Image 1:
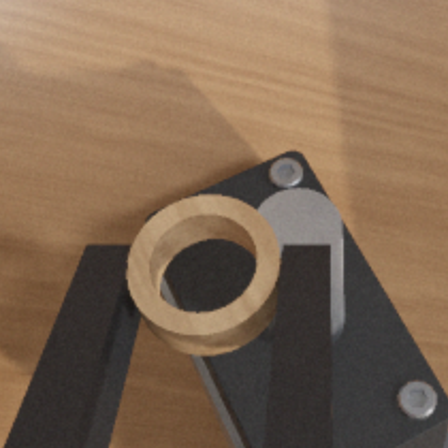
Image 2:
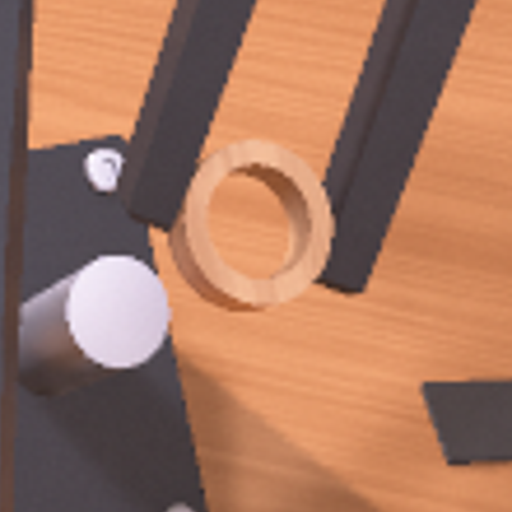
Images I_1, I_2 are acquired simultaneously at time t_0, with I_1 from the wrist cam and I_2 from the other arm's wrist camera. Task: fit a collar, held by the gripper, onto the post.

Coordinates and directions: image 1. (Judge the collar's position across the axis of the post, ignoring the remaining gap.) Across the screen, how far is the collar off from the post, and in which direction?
14 mm to the left

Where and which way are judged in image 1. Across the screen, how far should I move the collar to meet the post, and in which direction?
14 mm to the right

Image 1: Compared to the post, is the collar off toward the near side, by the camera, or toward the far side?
Toward the near side, 11 mm.
